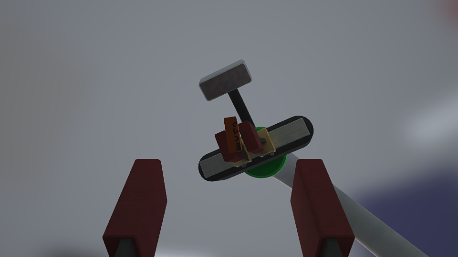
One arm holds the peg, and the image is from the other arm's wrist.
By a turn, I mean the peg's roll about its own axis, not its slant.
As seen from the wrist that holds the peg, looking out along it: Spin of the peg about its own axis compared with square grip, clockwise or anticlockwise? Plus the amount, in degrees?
Anticlockwise, 15°
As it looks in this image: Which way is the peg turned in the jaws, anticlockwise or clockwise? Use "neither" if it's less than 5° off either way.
Clockwise
